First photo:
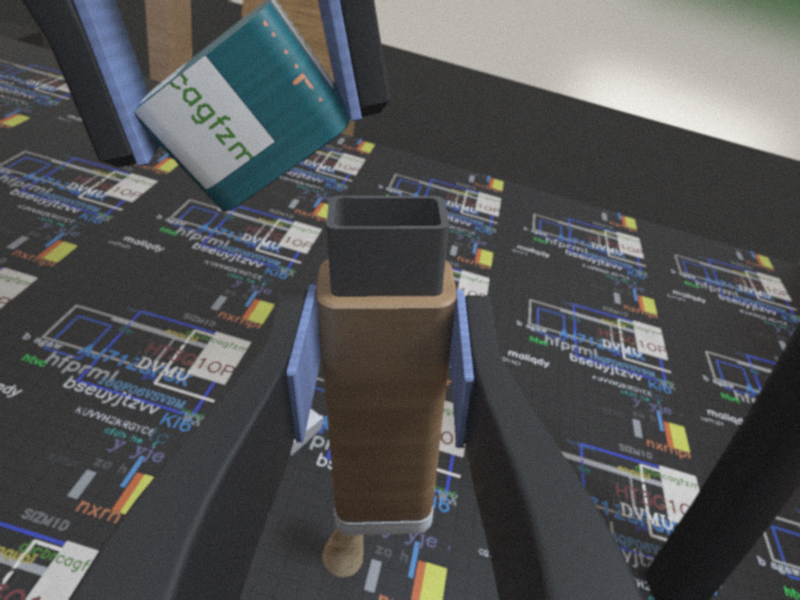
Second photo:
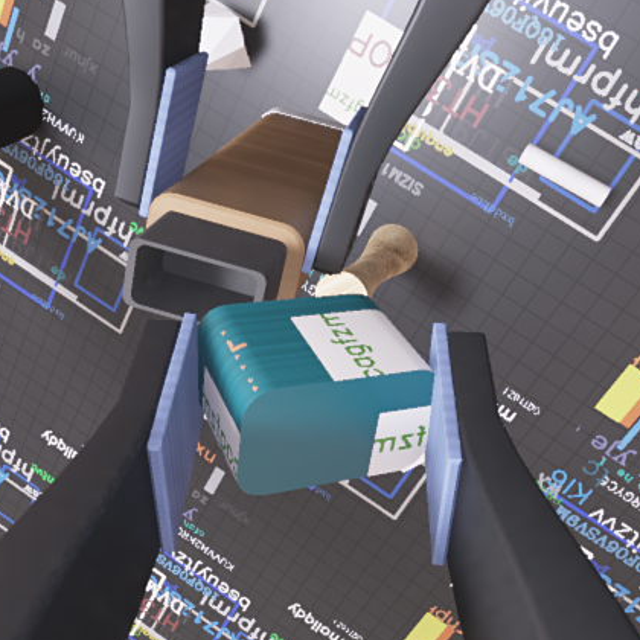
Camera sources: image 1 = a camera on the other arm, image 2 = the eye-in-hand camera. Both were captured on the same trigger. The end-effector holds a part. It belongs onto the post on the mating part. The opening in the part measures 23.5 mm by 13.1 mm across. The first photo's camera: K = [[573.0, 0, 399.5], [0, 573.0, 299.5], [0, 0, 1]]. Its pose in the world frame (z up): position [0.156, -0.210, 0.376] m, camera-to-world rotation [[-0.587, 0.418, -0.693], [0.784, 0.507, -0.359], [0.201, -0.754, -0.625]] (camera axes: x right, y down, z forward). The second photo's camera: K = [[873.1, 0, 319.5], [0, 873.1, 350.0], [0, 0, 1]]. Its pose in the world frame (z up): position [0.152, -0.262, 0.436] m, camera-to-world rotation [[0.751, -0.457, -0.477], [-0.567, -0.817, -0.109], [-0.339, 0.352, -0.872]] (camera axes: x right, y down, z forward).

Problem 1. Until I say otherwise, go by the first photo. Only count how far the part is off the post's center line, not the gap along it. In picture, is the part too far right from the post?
No
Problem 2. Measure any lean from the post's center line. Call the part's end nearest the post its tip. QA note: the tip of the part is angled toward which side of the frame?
Right
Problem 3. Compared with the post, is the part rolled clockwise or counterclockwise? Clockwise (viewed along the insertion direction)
Counterclockwise
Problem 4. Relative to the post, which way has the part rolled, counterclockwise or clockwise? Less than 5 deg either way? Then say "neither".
Counterclockwise
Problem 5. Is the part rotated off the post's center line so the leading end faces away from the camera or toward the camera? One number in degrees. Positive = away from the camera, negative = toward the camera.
-5
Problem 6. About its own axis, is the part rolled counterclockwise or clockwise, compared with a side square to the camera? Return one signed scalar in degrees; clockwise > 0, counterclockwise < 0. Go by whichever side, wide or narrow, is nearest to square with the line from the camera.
14
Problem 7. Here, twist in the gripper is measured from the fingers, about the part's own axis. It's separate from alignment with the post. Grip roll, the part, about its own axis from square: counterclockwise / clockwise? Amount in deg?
Clockwise, 6 deg
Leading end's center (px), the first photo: [286, 156]
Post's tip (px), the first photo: [387, 211]
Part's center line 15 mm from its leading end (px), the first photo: [225, 81]
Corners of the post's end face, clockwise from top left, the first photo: [329, 195], [443, 196], [450, 228], [325, 228]
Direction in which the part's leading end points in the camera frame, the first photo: [0.54, 0.66, 0.52]
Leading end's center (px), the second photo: [285, 347]
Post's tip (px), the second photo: [192, 289]
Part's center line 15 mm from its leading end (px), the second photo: [326, 409]
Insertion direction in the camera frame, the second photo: [0.18, -0.42, 0.89]
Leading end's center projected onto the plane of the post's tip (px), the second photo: [300, 318]
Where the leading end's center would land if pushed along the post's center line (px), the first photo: [292, 212]
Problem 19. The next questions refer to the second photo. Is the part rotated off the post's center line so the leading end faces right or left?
Left
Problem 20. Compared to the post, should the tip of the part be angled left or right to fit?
Right.
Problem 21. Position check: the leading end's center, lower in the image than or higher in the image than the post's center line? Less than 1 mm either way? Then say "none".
Lower
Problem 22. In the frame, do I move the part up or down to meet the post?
up
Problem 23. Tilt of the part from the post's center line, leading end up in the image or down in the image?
Up
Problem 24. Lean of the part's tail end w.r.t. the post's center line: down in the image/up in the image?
Down
